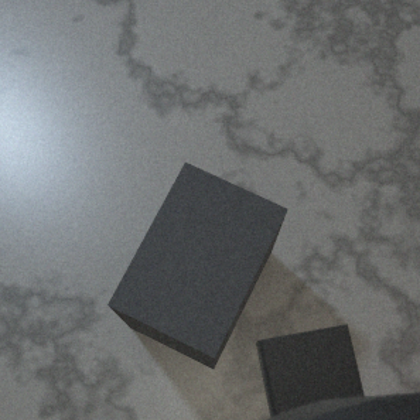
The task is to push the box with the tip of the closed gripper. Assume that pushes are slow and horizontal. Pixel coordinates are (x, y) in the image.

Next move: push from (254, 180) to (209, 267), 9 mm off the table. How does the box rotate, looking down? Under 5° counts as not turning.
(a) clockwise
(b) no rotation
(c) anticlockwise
b

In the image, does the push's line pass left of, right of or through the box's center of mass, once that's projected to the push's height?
Through it
